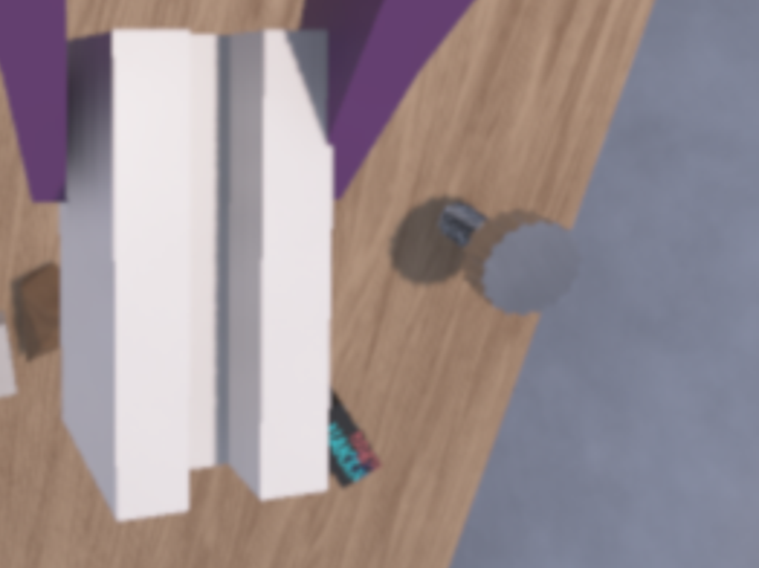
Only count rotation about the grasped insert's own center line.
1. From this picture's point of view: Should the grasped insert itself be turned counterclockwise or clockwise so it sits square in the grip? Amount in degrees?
clockwise, 13°
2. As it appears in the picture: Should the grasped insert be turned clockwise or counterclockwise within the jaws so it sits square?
clockwise
